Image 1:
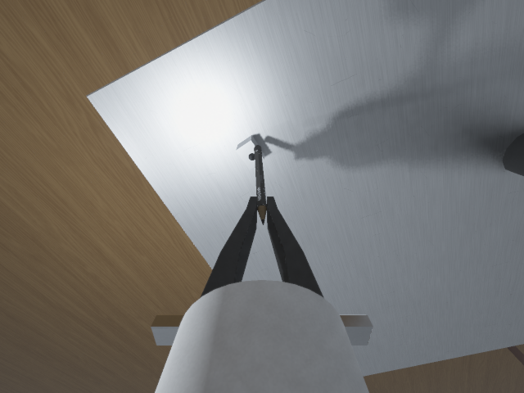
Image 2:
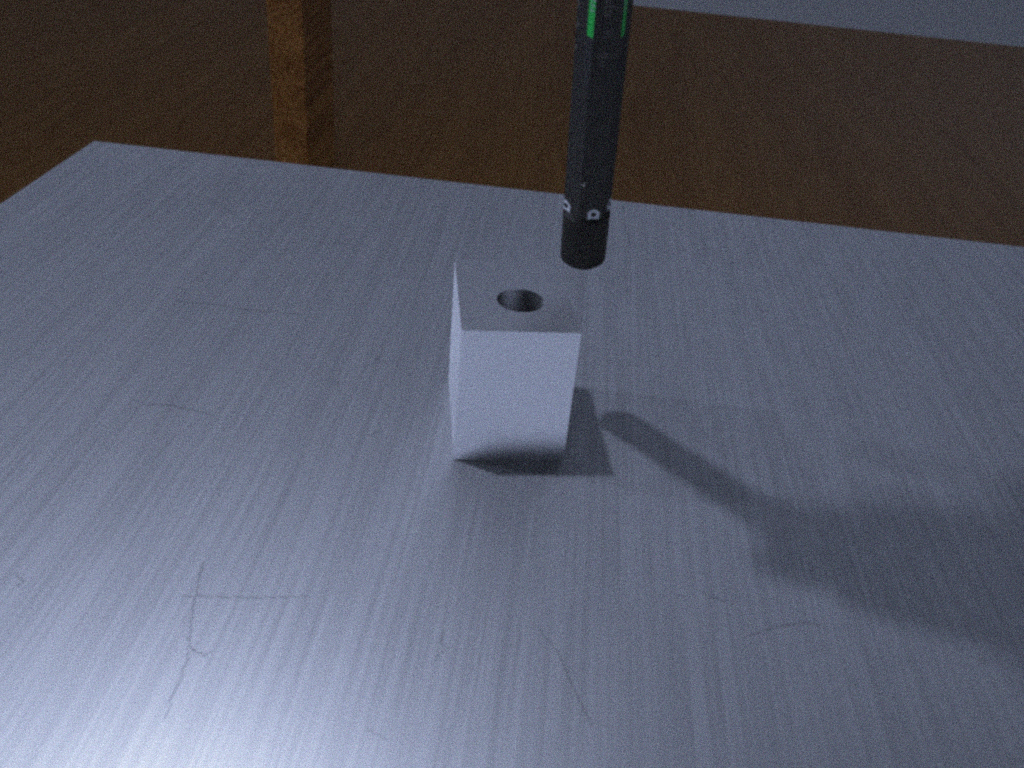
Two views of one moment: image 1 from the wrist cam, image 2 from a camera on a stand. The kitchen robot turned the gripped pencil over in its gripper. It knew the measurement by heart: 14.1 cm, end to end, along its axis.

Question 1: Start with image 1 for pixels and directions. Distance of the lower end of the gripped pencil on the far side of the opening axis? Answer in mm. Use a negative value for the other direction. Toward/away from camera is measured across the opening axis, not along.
-14.9

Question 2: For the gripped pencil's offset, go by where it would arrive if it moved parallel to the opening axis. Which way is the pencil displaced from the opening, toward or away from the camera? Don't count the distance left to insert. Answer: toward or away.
toward

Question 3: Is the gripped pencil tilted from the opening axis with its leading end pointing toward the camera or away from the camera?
Toward

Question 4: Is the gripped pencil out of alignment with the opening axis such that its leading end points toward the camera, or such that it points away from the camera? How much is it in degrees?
Toward, 12°
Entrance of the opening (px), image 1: (252, 156)
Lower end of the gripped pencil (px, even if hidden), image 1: (257, 148)
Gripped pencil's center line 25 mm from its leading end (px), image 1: (258, 157)
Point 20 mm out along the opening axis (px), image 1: (251, 161)
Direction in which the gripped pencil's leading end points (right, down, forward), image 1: [-0.05, -0.64, 0.77]
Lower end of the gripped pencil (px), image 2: (582, 258)
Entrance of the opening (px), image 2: (520, 300)
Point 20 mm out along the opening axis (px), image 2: (528, 218)
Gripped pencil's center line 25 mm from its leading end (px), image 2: (590, 164)
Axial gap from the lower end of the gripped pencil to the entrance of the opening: 7.4 mm
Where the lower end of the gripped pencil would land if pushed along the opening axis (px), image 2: (578, 287)
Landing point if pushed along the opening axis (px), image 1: (257, 146)

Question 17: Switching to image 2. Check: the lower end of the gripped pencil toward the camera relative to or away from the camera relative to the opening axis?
Away

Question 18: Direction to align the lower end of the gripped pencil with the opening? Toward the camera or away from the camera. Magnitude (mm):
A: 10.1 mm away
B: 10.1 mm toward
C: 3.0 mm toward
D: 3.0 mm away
B

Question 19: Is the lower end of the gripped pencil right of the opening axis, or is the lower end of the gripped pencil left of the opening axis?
Right
